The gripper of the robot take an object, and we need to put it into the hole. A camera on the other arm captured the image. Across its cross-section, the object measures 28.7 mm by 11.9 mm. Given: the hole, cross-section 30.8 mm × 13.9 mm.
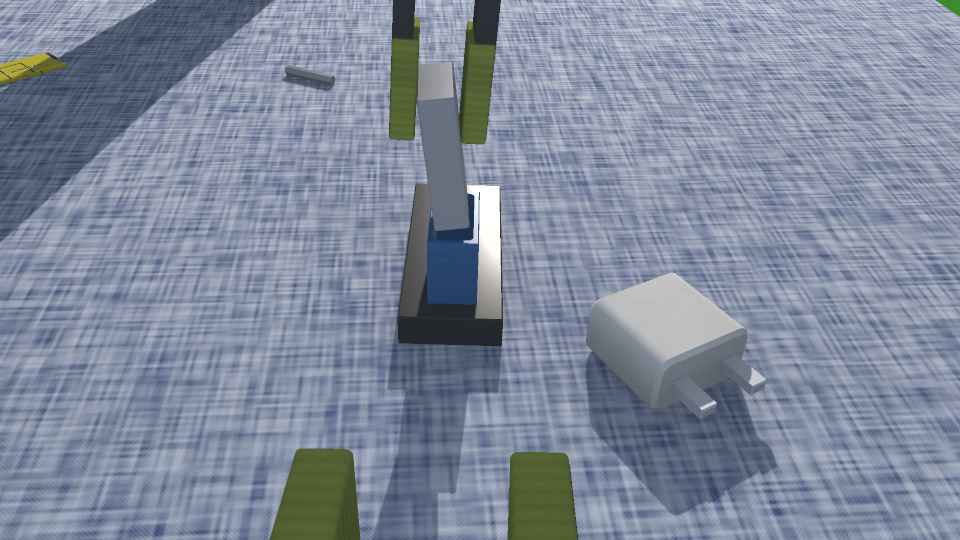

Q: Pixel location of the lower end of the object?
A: [451, 207]

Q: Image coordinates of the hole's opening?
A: [454, 215]

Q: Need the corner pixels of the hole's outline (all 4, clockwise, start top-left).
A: [437, 192], [474, 193], [473, 240], [432, 239]

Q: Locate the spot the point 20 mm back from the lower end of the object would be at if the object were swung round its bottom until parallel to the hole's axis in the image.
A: [451, 157]

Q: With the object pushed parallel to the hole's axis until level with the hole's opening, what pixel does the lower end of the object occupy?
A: [451, 222]

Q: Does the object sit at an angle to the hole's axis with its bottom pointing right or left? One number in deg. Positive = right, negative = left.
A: 7

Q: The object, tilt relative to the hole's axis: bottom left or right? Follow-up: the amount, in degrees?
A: right, 7 degrees

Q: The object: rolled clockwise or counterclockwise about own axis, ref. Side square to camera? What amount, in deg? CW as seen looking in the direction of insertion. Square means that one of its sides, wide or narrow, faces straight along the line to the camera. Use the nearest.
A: clockwise, 3 degrees

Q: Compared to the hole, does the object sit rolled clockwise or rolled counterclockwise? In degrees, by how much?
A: counterclockwise, 3 degrees

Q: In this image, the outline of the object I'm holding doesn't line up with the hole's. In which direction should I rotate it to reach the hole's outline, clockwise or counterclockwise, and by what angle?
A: Clockwise, 3°.

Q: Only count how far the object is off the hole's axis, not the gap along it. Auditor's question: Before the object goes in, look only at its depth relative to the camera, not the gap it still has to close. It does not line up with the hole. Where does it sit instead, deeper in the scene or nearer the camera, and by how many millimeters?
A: Nearer the camera, 4.2 mm

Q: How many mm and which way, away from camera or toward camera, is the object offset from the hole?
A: 4.2 mm toward the camera.
